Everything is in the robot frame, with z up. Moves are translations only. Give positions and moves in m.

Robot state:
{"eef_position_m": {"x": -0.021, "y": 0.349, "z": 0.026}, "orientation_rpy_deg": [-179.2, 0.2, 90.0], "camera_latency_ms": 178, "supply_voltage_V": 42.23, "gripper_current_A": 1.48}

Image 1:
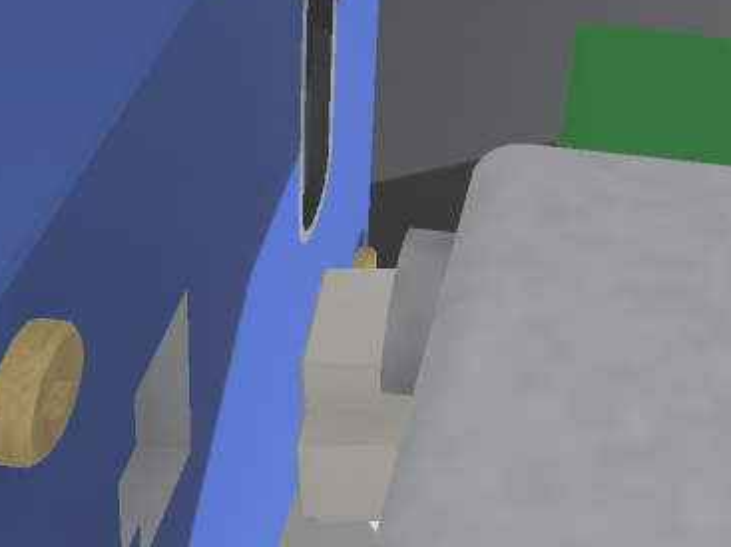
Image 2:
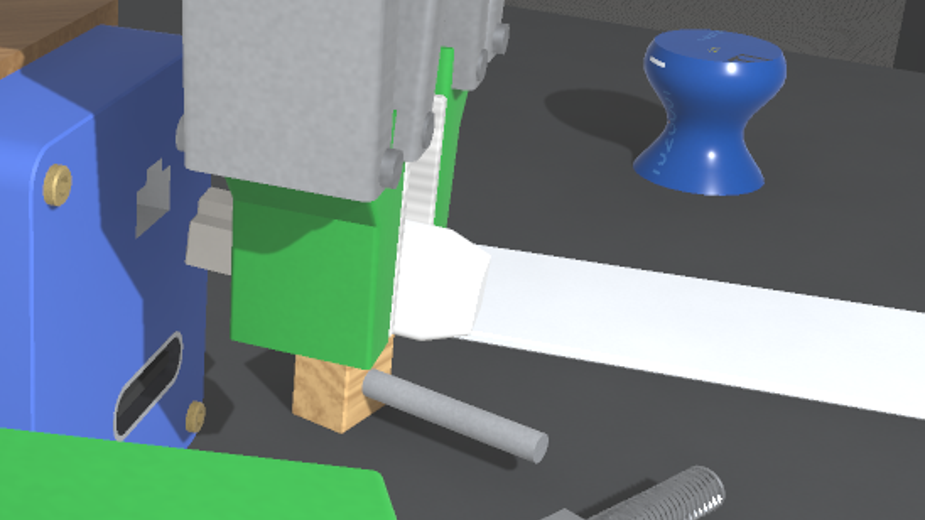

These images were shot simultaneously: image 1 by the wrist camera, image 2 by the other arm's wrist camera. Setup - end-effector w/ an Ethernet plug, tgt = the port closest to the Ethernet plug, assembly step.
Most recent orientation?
[-179.2, 0.2, 90.0]

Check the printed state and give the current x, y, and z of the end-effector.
{"x": -0.021, "y": 0.349, "z": 0.026}
